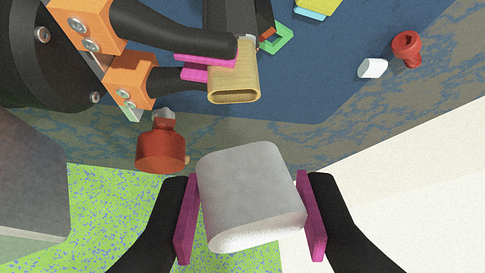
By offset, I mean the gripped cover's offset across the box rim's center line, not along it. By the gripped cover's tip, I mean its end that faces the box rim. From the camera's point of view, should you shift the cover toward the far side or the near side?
The far side

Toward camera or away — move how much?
6.1 mm away from the camera.

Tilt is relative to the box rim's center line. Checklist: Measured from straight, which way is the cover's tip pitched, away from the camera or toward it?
The tip is pitched 16° away from the camera.

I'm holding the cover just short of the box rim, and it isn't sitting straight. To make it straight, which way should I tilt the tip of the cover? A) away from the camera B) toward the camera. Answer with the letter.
B

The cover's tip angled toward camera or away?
away

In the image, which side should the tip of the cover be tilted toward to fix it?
Right

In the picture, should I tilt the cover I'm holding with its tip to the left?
No
